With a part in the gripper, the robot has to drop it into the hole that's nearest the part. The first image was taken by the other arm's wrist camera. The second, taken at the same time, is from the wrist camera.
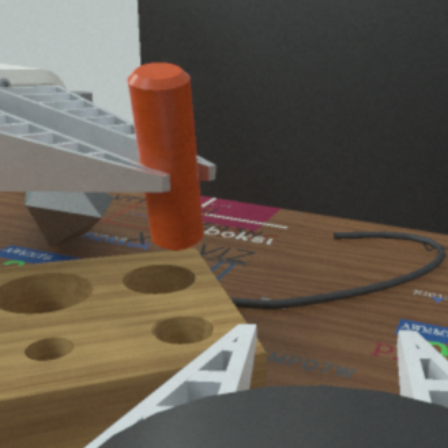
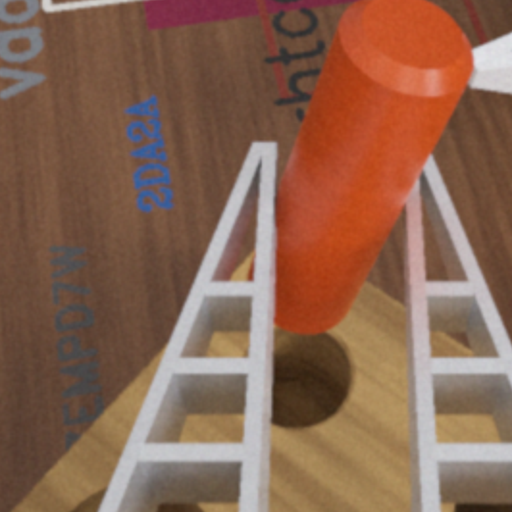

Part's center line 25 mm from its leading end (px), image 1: (169, 168)
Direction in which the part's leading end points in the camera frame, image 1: [-0.06, 0.79, 0.61]
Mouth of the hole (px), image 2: (295, 372)
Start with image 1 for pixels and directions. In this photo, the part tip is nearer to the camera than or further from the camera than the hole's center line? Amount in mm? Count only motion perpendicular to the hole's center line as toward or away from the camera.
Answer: Further, 0.9 mm
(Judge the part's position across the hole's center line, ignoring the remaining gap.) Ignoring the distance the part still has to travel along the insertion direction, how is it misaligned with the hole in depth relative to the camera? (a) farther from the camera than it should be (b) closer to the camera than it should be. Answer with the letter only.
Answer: a
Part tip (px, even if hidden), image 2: (296, 294)
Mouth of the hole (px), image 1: (183, 328)
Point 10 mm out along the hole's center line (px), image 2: (295, 347)
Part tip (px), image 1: (178, 239)
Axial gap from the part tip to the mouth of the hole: 30.9 mm
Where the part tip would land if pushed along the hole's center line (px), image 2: (294, 380)
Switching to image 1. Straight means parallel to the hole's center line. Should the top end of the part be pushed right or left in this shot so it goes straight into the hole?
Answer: Right.
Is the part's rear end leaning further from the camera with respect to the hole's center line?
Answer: No
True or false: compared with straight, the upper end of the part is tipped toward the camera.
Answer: True
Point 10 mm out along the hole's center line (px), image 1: (183, 301)
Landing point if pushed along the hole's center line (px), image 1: (180, 326)
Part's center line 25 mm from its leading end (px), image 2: (343, 188)
